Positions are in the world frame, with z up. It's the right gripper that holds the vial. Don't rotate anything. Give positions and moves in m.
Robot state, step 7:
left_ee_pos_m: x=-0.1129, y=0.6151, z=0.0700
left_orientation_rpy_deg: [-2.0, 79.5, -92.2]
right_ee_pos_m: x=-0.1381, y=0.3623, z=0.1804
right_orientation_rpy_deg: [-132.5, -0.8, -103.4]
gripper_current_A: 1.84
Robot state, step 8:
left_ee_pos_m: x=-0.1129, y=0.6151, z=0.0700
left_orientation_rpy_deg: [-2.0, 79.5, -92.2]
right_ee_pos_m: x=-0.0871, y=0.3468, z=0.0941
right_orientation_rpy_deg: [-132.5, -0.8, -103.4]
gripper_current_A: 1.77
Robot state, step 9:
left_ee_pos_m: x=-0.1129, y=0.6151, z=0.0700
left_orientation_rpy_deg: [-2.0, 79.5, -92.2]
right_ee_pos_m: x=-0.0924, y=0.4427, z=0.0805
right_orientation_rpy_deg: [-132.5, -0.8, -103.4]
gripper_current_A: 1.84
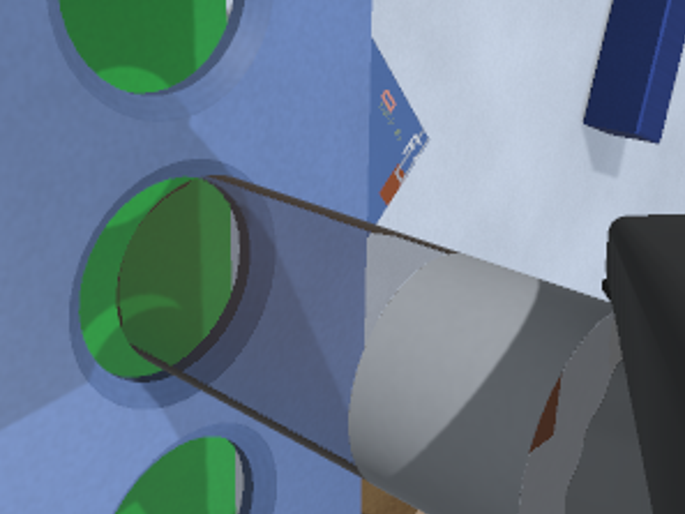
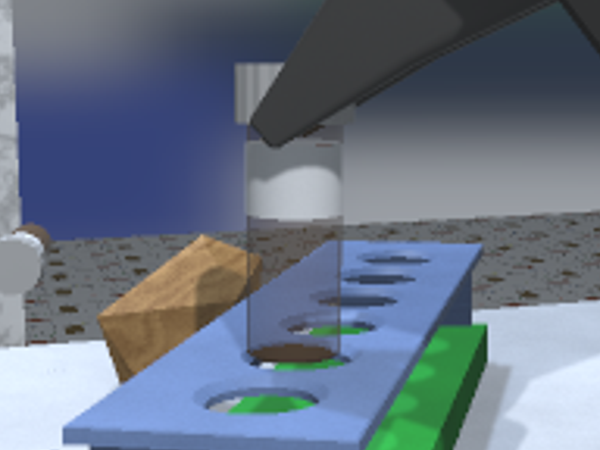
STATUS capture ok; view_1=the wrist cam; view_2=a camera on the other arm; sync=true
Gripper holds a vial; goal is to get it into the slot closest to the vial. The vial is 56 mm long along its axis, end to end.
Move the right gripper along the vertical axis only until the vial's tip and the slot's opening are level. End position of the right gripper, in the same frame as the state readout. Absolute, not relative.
x=-0.0924, y=0.4427, z=0.0802
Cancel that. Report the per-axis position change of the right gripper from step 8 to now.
x=-0.0053, y=0.0959, z=-0.0136
